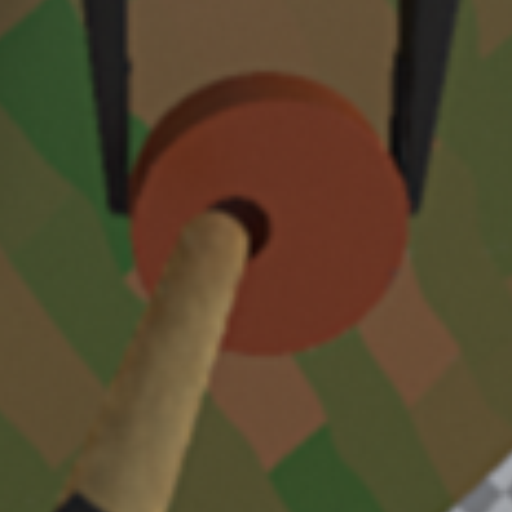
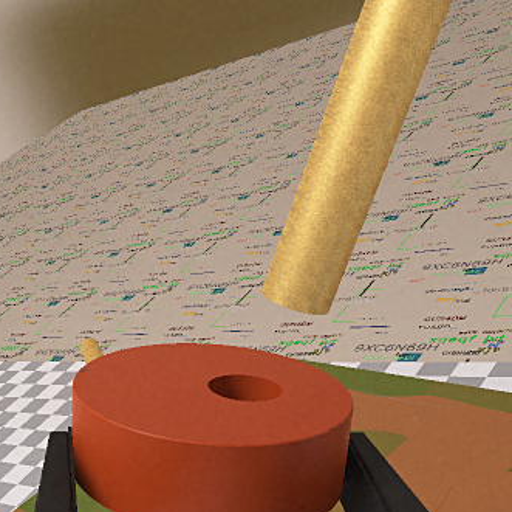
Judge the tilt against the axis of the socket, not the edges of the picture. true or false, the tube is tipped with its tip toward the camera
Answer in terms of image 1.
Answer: false
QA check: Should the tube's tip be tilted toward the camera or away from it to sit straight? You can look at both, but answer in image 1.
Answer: The tip should be tilted 7.3° toward the camera.
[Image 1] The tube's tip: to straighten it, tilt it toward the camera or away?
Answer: Toward, by 7.3°.
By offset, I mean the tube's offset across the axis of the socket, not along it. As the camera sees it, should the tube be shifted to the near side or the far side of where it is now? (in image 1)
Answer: the far side
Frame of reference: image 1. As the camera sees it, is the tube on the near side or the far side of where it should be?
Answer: the near side
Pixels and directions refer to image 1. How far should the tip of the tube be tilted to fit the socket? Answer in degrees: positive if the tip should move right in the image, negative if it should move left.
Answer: -11.4°
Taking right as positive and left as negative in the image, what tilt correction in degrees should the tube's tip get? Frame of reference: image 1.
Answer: -11.4°
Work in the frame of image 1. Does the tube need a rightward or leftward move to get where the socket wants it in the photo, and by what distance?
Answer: Rightward, 4 mm
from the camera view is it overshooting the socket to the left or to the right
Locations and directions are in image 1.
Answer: to the left
